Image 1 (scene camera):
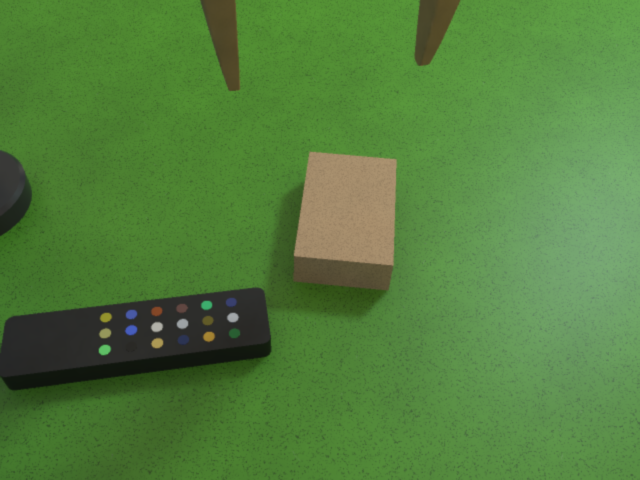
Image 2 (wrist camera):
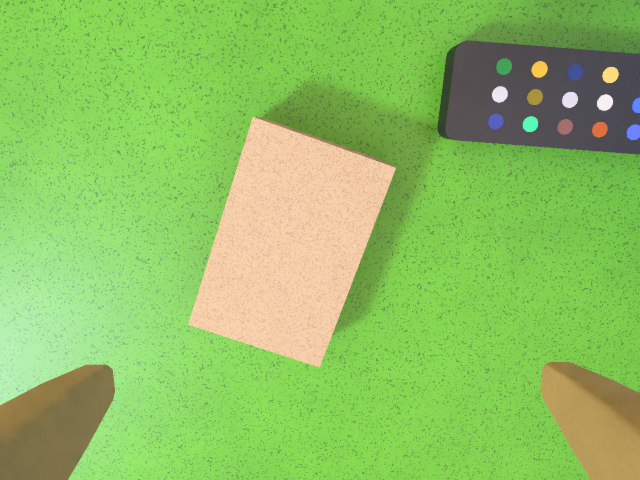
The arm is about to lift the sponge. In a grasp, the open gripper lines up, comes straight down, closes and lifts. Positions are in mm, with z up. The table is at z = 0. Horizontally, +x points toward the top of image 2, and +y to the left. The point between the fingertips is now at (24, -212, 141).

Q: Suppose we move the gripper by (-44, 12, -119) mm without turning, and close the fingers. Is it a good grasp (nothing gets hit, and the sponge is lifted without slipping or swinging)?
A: No.

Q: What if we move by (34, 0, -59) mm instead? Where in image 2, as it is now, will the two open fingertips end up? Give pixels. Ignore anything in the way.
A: (171, 209) and (482, 206)

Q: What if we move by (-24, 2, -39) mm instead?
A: (161, 386) and (482, 385)
